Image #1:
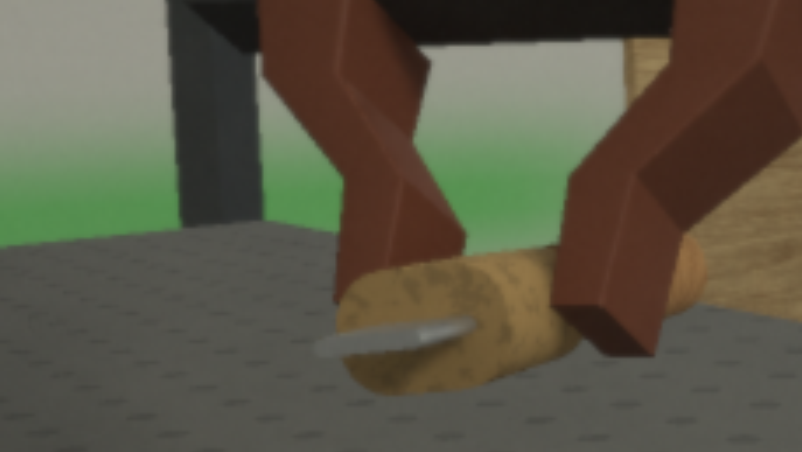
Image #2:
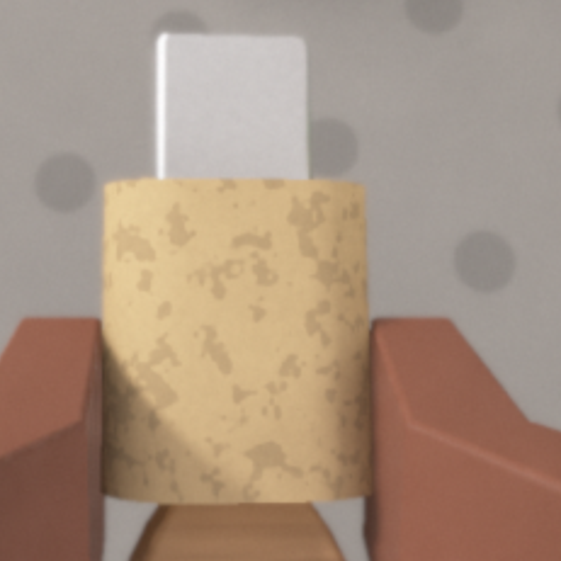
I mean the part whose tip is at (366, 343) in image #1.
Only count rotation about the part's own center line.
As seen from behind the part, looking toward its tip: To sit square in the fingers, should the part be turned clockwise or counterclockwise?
counterclockwise
